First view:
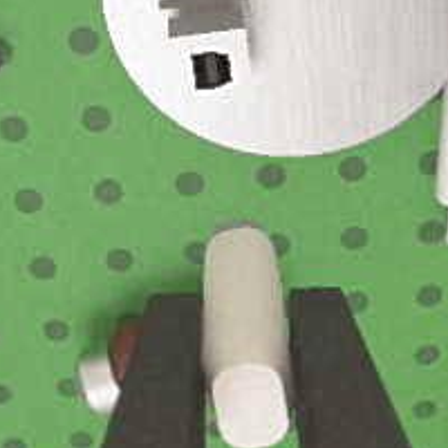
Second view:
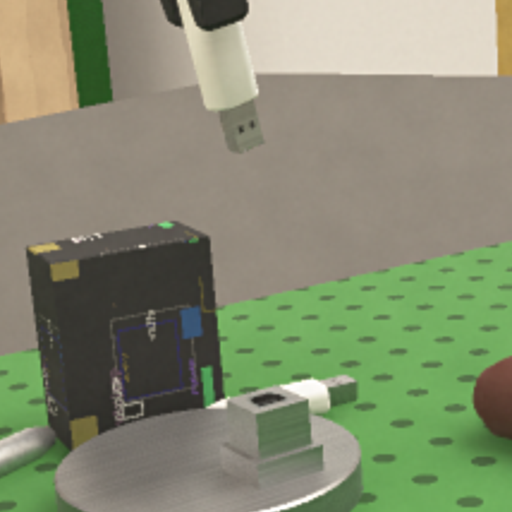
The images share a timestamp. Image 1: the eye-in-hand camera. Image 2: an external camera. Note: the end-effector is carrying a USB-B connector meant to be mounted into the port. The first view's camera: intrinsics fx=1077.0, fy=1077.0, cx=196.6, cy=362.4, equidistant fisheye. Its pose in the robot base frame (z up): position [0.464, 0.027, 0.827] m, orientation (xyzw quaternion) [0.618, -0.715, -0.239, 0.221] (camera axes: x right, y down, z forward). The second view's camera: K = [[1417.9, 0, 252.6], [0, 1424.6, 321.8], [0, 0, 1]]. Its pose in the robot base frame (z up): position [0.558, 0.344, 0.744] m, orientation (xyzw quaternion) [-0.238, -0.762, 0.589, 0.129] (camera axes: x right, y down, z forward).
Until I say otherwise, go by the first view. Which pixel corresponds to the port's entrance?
(211,70)
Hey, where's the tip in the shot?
(241,242)
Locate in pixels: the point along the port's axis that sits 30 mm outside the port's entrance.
(217,132)
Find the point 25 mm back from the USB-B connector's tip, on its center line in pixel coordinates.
(245,309)
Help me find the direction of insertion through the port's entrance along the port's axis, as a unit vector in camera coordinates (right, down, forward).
[-0.02, -0.62, 0.79]
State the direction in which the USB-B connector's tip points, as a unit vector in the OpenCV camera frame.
[0.02, -0.46, 0.89]
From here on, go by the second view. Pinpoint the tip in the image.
(244,147)
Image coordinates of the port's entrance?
(266,399)
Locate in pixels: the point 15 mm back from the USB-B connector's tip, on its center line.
(229,91)
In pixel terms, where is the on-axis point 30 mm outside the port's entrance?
(257,291)
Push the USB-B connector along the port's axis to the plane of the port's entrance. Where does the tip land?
(265,396)
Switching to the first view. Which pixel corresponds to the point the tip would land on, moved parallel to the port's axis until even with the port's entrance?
(223,72)
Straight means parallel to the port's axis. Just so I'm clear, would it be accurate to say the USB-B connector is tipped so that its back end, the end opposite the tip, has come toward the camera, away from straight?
Yes
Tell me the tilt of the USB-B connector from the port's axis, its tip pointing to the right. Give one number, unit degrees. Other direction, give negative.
+1
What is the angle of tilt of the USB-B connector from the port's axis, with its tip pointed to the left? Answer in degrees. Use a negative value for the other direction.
-1
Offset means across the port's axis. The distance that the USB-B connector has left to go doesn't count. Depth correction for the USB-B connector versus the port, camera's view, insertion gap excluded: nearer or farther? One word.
nearer
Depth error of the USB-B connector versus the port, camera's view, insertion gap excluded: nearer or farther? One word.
farther
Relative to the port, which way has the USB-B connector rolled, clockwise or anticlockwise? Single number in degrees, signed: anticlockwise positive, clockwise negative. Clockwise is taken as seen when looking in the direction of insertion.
+3
